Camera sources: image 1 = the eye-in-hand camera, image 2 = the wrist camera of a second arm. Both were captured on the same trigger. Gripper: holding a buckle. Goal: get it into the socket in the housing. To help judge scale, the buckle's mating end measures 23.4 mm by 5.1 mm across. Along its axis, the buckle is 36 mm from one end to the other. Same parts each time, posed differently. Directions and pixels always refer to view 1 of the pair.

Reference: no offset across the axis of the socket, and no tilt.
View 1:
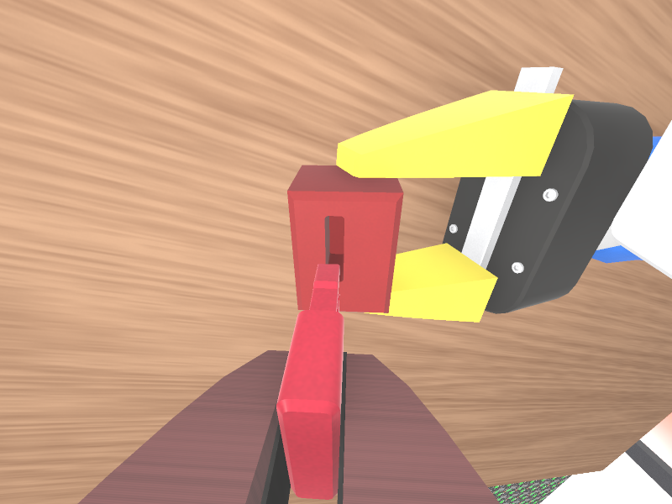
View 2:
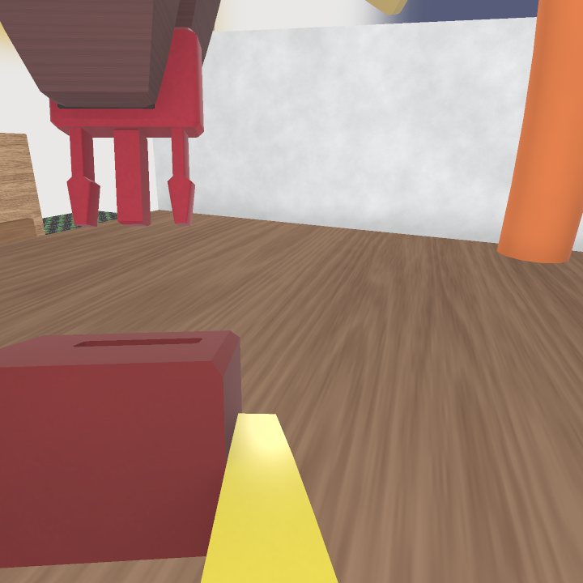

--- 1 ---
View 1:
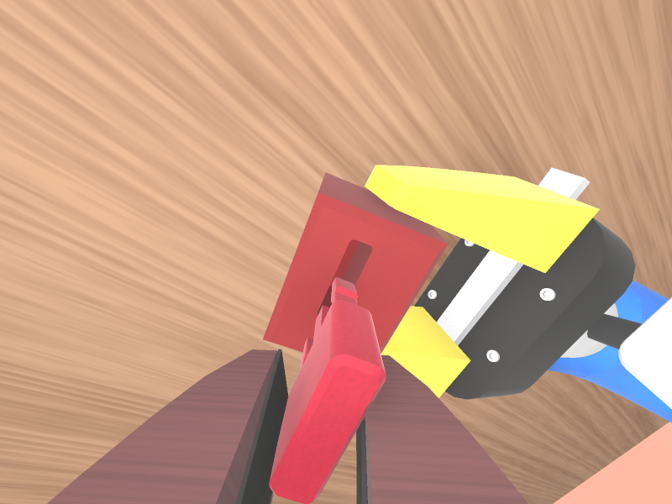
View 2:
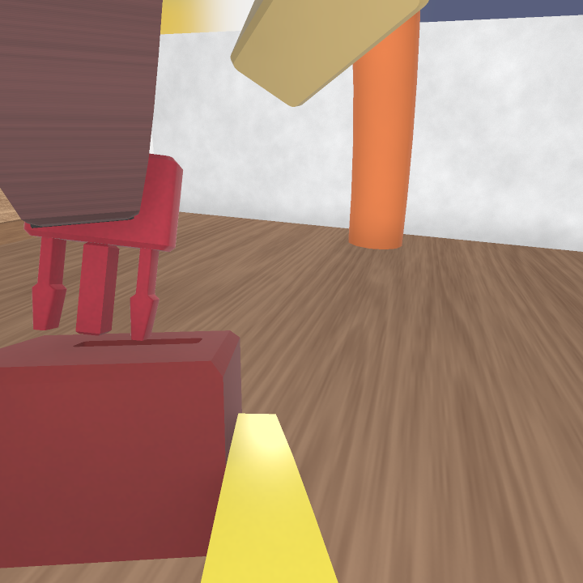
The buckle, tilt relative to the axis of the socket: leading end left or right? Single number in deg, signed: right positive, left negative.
-1

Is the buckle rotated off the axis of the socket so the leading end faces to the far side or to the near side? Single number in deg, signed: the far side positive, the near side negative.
7

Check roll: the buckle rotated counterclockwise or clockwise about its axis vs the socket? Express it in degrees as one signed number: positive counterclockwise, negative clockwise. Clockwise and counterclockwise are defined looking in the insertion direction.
-1

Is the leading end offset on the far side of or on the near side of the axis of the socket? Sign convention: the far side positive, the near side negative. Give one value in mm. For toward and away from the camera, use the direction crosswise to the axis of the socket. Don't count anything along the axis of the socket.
8.4
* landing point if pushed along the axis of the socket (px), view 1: [328, 310]
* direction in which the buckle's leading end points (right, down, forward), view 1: [0.00, -0.29, 0.96]

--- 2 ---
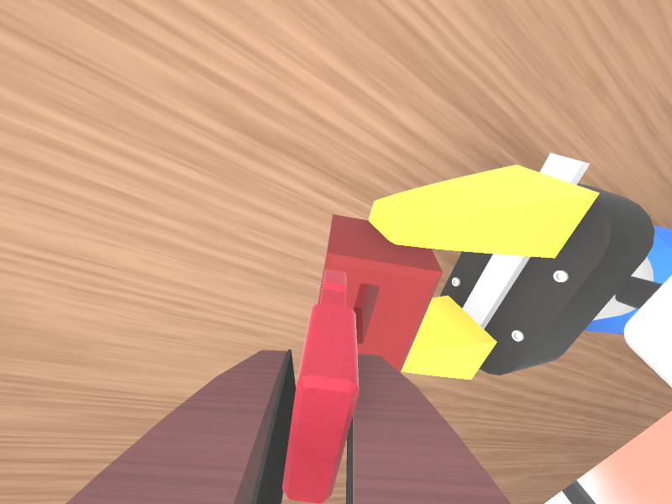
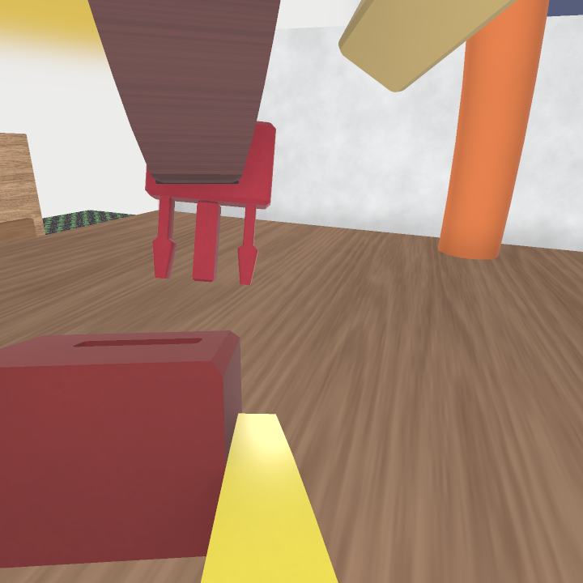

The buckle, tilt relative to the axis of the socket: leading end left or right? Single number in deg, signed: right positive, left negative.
-1

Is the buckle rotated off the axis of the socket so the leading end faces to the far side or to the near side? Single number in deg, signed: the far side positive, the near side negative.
6

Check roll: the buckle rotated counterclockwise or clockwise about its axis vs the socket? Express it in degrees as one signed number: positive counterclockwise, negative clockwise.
1

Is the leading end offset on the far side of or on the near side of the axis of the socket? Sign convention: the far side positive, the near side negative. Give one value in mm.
-13.0
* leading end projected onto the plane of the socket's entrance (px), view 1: [332, 280]
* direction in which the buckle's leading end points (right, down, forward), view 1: [0.04, -0.41, 0.91]
